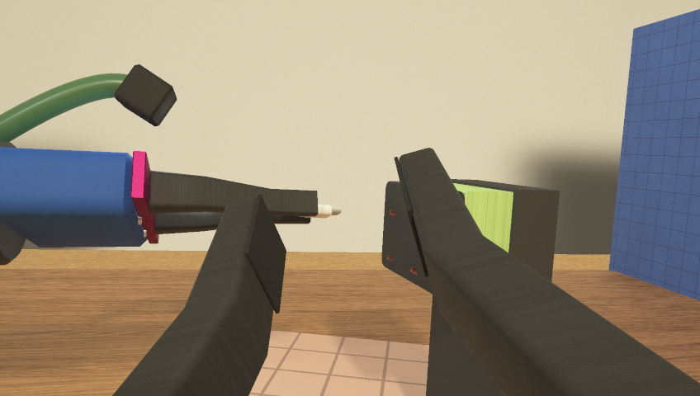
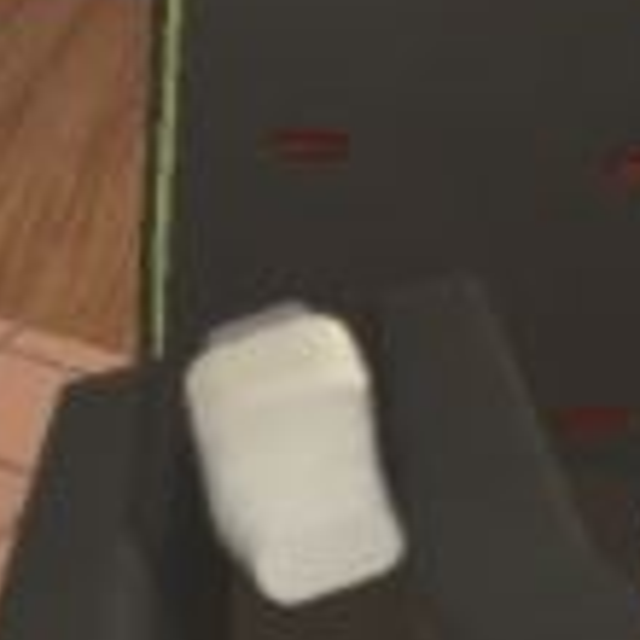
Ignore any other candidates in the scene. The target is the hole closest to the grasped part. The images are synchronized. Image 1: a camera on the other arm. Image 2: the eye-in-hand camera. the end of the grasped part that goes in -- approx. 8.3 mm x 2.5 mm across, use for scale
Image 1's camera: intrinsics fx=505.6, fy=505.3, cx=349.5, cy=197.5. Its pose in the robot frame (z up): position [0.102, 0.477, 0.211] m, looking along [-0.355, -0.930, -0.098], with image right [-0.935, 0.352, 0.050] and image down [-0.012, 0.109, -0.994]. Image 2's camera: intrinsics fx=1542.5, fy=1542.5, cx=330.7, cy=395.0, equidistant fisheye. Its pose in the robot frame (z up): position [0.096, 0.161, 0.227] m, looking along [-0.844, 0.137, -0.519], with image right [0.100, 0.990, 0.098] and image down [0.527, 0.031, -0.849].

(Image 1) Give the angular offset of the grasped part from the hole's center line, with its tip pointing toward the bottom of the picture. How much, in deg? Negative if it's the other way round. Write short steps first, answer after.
Tip at (338, 212)
10 mm back along its center line: (324, 211)
If it were straight, that would be at (323, 212)
The difference has a component of 0.9 px toward the top of the picture
At about 1.56 px/mm, that's 0.9 / 1.56 = 0.6 mm
Its rear end leans asin(0.6 / 10) = 3° that way, so its tip points toward the bottom of the picture
Answer: 3
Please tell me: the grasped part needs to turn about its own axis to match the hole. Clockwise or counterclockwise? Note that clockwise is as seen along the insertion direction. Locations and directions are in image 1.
Clockwise
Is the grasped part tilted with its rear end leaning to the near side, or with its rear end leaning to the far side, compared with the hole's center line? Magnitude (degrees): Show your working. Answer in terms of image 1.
If it were straight, the grasped part would be seen about 70° from end-on
It's seen about 66° from end-on
Its rear end leans 70 - 66 = 4° to the near side, so its tip points to the far side
Answer: Near side, 4°
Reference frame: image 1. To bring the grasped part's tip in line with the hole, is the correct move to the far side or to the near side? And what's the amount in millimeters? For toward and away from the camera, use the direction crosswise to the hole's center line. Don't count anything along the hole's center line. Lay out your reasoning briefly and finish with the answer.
Image 1: tip at (338, 212), hole at (392, 212)
Image 2: tip at (256, 328), hole at (310, 147)
Let g be the gap along the axis, d the offset away from image 1's camera, and s the offset downward in image 1
s ≈ -0.1 mm
In image 1 it looks 34.7 mm out along the axis: 0.9 g + 0.43 d = 34.7
In image 2 it looks -7.2 mm across the axis (right is positive): -0.99 d - 0.16 s = -7.2
Solving: g = 35.1 mm, d = 7.3 mm
Answer: Near side, 7.3 mm
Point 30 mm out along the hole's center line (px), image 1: (349, 212)
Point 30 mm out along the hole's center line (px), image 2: (343, 291)
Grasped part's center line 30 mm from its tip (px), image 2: (324, 543)
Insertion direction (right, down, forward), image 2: [-0.10, -0.53, 0.84]
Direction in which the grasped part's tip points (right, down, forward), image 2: [-0.18, -0.47, 0.86]
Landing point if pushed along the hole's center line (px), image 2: (236, 152)
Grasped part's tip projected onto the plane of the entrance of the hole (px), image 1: (387, 212)
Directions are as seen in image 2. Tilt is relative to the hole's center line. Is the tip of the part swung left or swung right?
It's swung left.
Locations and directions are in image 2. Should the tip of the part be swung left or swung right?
It should be swung right.
